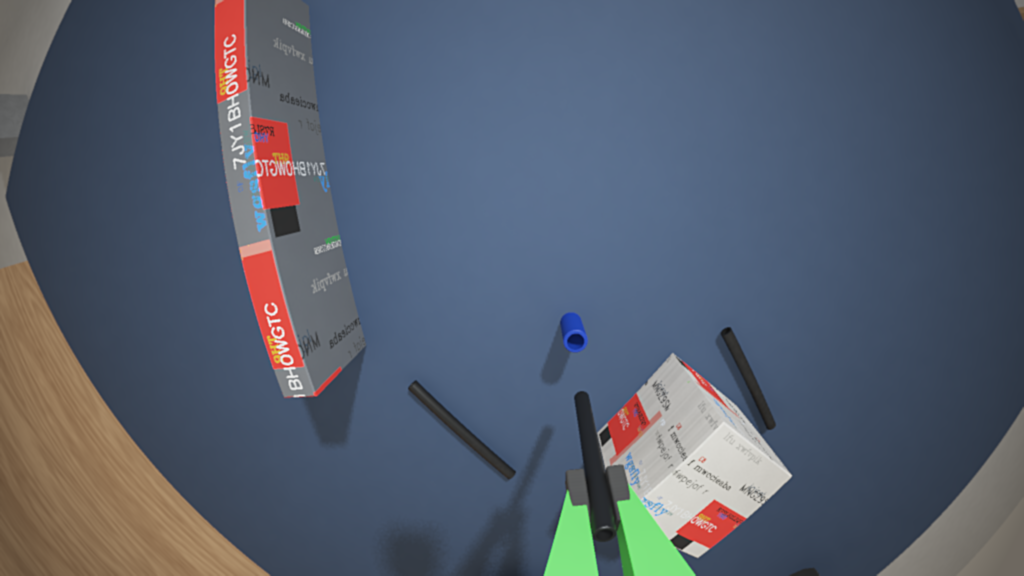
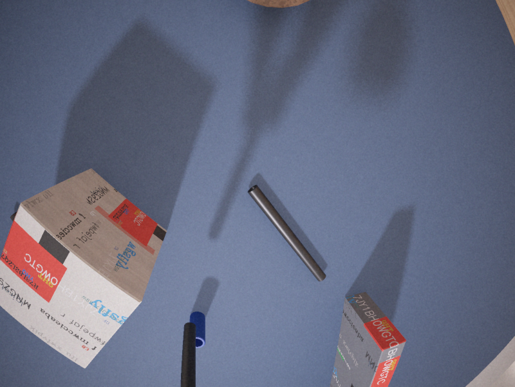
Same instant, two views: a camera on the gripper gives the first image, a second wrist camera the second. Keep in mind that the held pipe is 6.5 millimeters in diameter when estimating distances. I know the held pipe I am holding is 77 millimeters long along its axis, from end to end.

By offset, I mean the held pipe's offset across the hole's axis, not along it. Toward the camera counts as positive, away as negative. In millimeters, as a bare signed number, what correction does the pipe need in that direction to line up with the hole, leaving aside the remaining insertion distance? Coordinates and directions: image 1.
22.1
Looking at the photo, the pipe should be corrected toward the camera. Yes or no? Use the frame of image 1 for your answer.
Yes
